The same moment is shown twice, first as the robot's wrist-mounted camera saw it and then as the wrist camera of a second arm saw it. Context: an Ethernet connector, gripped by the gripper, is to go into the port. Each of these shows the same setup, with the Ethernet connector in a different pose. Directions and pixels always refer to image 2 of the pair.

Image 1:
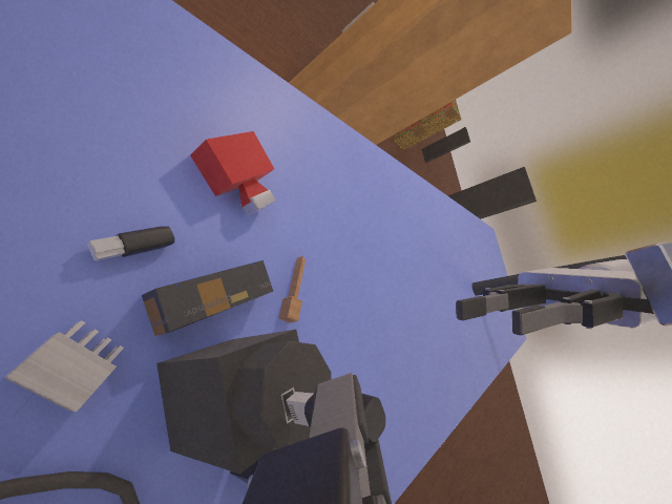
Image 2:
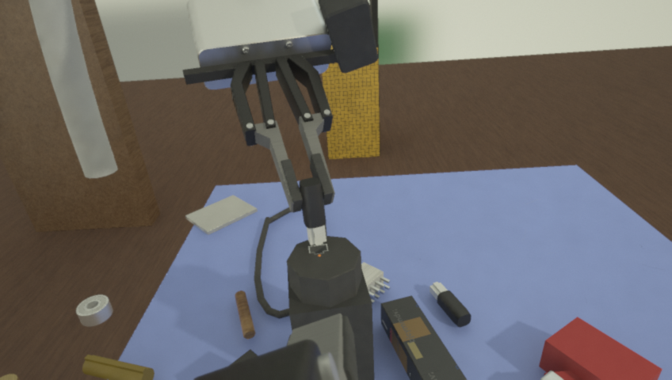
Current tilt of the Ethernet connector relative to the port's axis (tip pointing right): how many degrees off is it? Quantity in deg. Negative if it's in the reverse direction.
1
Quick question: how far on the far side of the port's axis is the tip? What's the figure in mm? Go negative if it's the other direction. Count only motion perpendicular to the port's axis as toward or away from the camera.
1.8
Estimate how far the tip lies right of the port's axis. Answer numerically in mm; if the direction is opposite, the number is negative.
0.0
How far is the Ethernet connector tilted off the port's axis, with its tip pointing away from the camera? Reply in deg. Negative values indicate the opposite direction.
-3

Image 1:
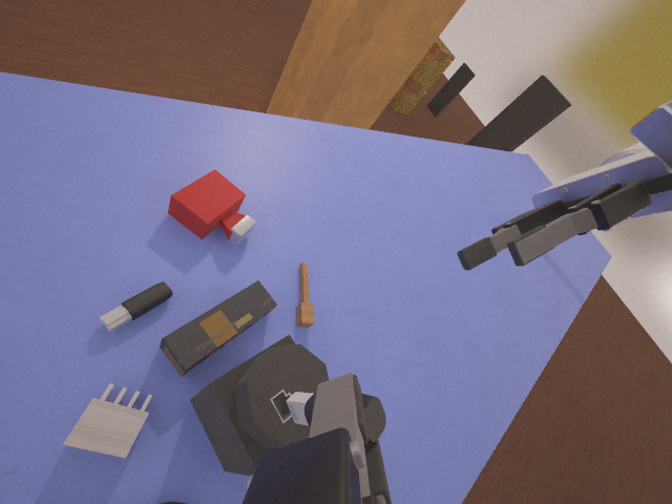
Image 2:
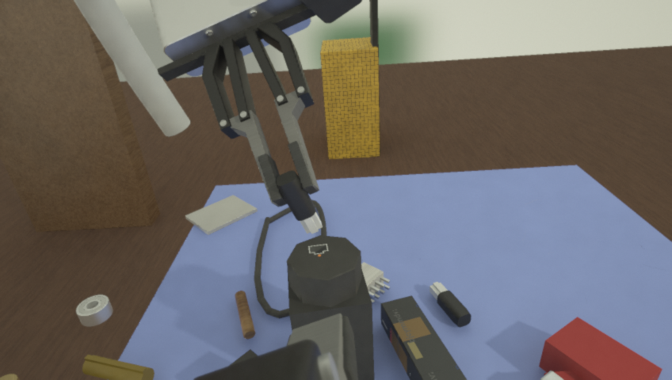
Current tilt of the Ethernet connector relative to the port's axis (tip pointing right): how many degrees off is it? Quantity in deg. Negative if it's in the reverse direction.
18
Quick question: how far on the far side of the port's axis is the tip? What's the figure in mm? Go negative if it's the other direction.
1.9
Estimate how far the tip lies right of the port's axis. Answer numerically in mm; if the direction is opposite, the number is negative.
-1.4
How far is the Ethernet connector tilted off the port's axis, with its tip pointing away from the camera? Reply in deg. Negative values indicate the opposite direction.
9
